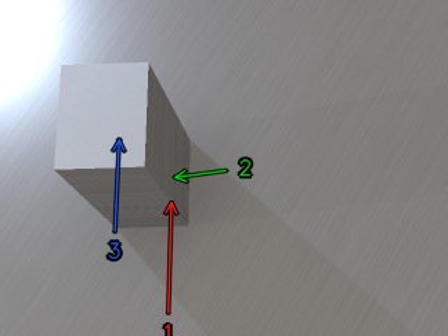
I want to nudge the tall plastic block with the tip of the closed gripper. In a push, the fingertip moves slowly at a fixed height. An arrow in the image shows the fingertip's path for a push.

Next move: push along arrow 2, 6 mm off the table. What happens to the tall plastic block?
It slides along with almost no turn.
